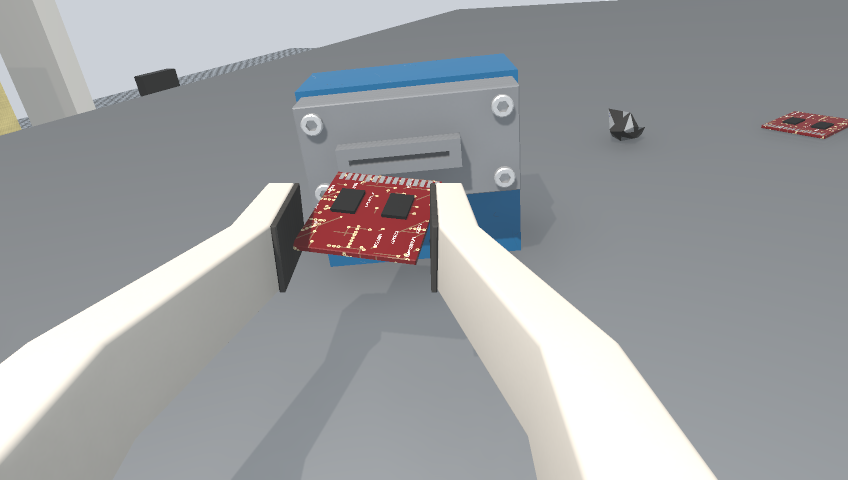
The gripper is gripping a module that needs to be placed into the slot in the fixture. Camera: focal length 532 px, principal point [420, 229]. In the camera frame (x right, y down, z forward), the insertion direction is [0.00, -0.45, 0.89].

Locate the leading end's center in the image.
[389, 178]

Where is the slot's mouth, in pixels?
[399, 158]

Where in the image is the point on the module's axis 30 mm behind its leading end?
[359, 241]

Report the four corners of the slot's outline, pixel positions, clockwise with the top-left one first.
[348, 160], [449, 150], [449, 157], [349, 166]

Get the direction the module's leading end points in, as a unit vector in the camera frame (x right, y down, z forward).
[0.21, -0.60, 0.78]

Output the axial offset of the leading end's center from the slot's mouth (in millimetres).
12 mm

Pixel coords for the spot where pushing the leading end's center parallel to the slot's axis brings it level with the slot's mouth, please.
[391, 163]

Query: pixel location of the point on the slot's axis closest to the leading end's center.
[397, 173]

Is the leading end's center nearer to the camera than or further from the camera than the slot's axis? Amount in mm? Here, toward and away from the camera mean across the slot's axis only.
further, 2 mm

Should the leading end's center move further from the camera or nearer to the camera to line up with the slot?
nearer

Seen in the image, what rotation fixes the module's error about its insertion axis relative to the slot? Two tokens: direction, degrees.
anticlockwise 6

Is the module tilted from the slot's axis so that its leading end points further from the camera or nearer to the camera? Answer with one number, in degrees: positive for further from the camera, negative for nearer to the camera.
-12

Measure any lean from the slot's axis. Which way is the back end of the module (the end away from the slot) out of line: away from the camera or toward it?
Away from the camera

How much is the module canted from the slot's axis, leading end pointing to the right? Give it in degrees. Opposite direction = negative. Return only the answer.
10

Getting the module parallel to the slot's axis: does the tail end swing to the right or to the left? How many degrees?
right, 10°
